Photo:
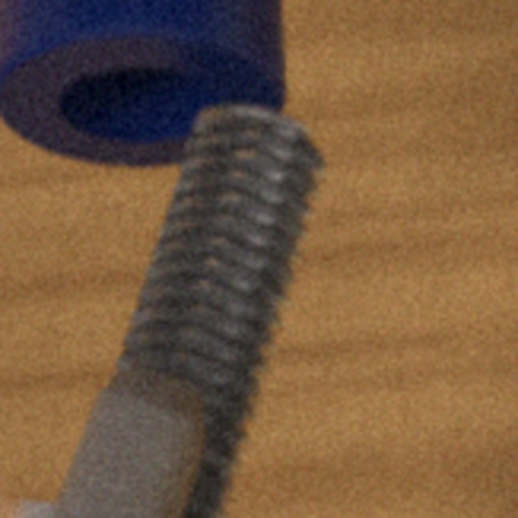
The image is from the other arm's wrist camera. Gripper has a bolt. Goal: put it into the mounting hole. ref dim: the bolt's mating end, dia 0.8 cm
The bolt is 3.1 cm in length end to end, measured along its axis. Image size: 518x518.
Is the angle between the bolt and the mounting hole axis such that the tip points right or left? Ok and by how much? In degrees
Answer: Right, 17.5°
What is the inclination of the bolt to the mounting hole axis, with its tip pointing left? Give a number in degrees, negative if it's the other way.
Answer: -17.5
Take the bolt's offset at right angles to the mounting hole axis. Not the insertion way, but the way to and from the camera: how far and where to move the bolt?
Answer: 1.7 mm closer to the camera
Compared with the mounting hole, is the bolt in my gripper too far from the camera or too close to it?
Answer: It's too far from the camera.
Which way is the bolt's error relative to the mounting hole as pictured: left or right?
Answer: Right
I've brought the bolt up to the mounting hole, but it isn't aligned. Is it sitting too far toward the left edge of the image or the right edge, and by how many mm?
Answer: The right edge, 6.9 mm
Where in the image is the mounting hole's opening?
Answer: (138,106)
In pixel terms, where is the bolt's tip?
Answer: (263,137)
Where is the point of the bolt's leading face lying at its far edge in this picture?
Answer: (262,168)
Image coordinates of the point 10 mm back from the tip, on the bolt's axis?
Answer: (213,301)
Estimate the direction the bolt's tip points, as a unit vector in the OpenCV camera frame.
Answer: [0.30, -0.79, 0.54]
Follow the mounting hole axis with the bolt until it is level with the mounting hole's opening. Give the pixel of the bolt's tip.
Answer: (263,118)
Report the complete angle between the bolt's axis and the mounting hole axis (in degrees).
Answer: 17.5°
